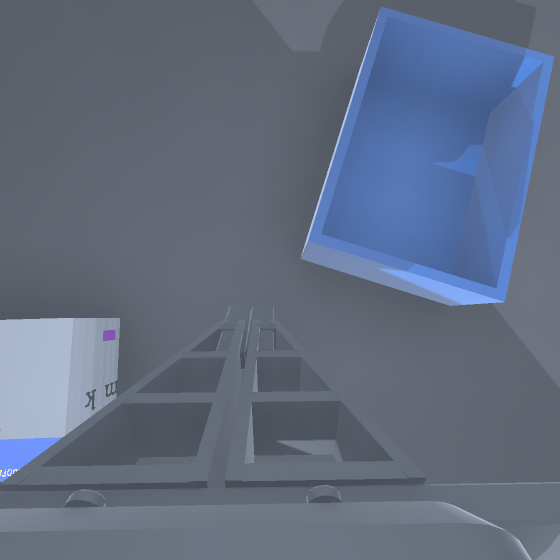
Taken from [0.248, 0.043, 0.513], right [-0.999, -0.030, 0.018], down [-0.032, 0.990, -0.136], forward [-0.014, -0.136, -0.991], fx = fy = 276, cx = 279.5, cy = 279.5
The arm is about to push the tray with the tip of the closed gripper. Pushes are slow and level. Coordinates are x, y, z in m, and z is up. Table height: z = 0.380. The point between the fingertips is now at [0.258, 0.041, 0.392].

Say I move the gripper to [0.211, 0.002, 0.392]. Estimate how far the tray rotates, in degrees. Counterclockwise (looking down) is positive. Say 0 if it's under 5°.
0

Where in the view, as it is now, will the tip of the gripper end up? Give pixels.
[360, 228]
